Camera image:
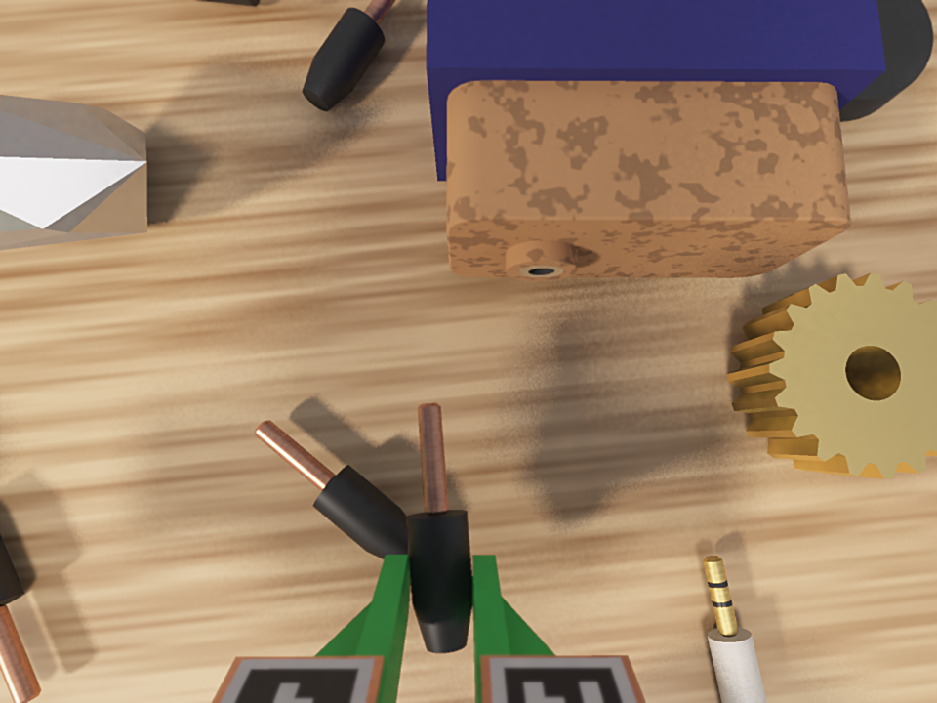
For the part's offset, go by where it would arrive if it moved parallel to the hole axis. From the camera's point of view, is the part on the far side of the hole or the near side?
The near side

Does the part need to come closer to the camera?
No.

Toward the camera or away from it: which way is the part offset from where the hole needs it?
Toward

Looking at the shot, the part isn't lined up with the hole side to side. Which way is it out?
Left

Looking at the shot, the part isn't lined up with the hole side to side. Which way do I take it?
Right

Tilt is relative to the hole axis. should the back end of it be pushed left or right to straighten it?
left
